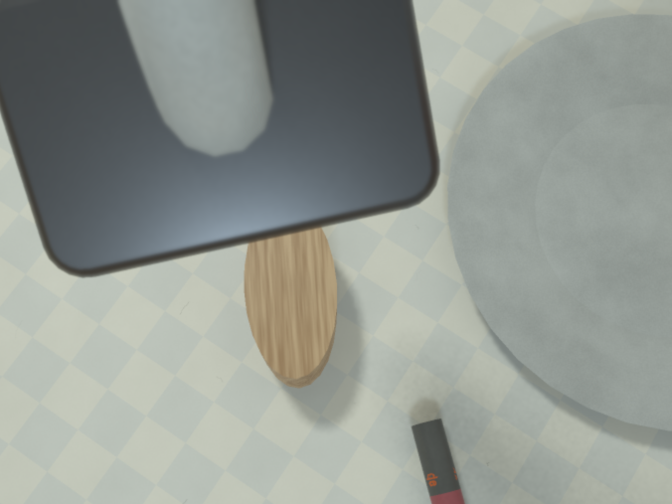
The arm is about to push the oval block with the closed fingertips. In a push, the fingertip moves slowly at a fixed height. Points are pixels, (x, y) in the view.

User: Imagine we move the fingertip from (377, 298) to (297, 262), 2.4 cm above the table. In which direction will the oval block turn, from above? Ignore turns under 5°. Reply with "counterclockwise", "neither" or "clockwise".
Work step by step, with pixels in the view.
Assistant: In the view, it goes mostly left.
The center of mass is at (292, 295).
The push's line passes above the center of mass.
Pushing left, above the center of mass, turns it counterclockwise.
Answer: counterclockwise
